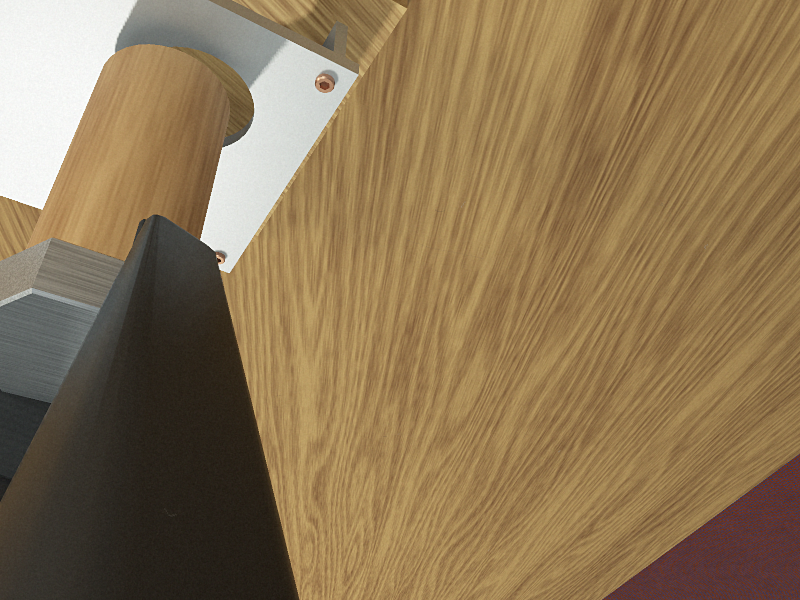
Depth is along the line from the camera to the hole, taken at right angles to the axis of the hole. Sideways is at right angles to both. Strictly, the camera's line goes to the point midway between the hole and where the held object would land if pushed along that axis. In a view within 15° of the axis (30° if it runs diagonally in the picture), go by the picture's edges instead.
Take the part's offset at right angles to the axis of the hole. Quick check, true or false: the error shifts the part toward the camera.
True

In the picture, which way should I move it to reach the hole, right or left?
right

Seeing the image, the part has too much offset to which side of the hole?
The left

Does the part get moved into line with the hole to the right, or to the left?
right
